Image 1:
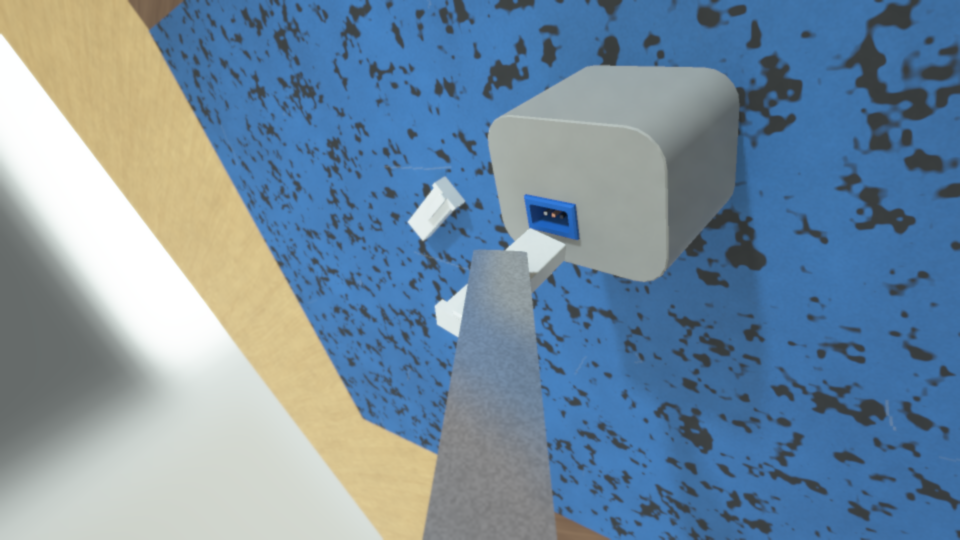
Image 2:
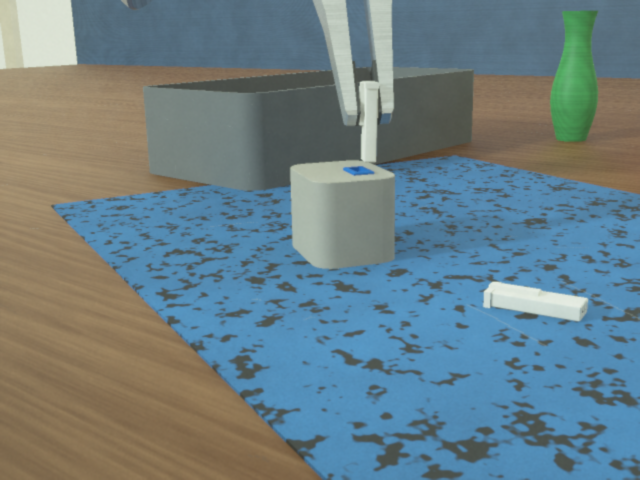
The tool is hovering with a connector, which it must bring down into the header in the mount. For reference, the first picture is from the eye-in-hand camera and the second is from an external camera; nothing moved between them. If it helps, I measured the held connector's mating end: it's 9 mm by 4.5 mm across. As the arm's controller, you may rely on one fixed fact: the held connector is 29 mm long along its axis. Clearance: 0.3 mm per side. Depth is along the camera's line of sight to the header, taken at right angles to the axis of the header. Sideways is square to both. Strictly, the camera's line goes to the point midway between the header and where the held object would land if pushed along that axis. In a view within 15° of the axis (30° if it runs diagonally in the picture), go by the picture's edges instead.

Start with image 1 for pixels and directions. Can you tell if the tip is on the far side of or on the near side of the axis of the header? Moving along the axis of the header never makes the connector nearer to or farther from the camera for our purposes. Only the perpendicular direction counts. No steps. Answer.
far side
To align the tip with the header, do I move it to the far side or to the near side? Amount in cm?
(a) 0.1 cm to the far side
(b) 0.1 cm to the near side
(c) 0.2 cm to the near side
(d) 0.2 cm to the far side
c
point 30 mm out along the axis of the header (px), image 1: (450, 297)
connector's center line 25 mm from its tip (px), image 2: (370, 92)
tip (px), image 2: (368, 160)
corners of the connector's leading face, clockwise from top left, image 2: (361, 159), (372, 159), (376, 162), (364, 162)
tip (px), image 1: (547, 243)
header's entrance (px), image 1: (549, 218)
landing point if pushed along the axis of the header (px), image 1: (555, 237)
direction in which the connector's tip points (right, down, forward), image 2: [-0.01, 0.97, 0.24]
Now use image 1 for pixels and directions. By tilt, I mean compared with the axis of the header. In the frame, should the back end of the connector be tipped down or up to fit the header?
up
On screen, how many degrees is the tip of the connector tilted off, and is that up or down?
2°, up
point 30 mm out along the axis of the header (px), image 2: (358, 86)
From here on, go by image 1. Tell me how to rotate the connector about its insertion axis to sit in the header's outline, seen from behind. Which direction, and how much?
Counterclockwise, 14 degrees
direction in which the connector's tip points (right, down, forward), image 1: [0.62, -0.55, 0.57]
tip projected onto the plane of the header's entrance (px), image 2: (368, 167)
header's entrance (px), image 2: (358, 169)
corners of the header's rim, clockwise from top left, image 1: (529, 203), (567, 211), (570, 233), (532, 224)
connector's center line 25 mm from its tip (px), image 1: (471, 316)
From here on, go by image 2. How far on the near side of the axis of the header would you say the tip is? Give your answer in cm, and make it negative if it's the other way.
-0.2
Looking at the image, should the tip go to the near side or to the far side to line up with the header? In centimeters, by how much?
near side, 0.2 cm
